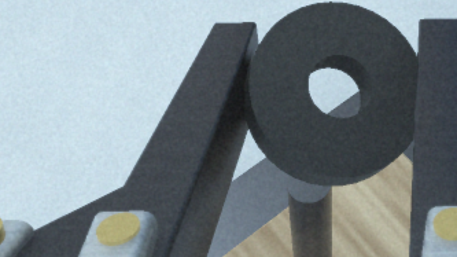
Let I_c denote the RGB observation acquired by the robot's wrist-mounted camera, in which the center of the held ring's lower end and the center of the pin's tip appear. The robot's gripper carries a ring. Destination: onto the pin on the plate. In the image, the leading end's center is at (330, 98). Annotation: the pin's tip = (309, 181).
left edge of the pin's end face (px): (286, 183)
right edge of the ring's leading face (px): (412, 99)
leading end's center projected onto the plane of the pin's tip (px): (330, 197)
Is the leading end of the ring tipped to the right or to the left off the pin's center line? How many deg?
left, 14°
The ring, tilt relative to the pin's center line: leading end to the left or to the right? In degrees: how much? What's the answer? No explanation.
left, 14°
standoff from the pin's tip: 0.0362 m
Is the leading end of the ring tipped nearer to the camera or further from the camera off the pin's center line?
further
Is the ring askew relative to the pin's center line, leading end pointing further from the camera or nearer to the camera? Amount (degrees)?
further, 14°
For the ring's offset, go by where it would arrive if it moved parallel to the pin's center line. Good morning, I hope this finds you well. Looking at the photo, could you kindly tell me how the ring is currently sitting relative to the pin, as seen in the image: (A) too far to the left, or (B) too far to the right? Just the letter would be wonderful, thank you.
B
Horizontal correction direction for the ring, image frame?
left
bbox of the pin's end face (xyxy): [286, 161, 331, 202]
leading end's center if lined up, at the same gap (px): (304, 80)
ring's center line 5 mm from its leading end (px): (338, 88)
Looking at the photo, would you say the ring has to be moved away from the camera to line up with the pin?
Yes
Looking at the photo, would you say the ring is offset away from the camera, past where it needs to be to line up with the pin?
No
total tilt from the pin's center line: 20°
